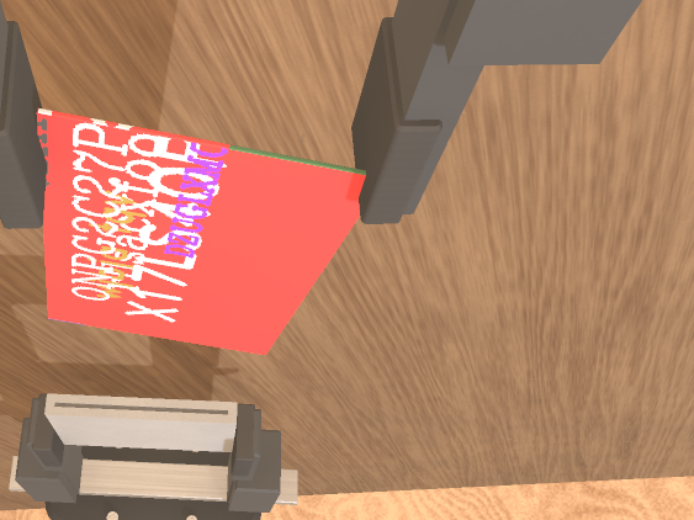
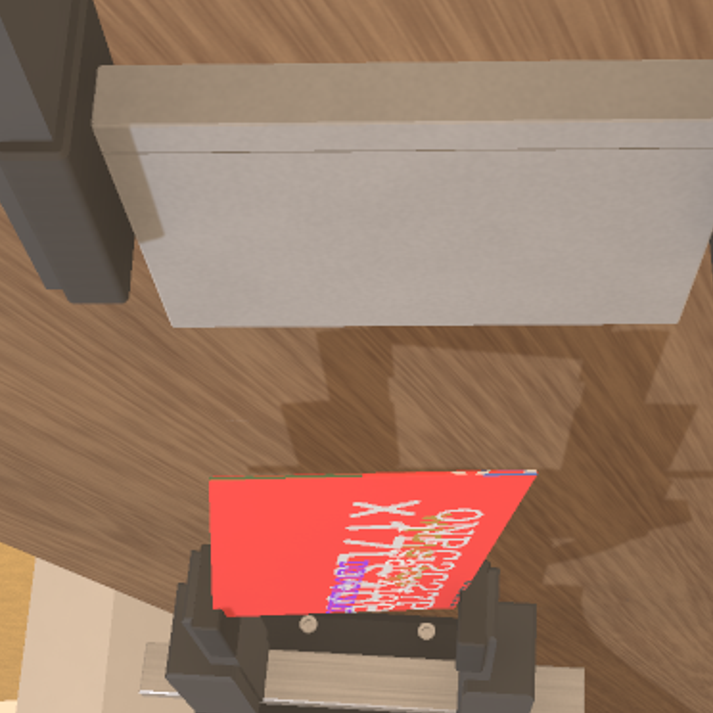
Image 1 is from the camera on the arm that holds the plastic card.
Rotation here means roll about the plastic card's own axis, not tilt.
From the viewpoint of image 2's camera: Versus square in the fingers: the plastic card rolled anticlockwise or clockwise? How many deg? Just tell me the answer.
8 degrees anticlockwise
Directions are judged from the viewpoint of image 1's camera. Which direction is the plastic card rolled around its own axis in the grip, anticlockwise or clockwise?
Clockwise
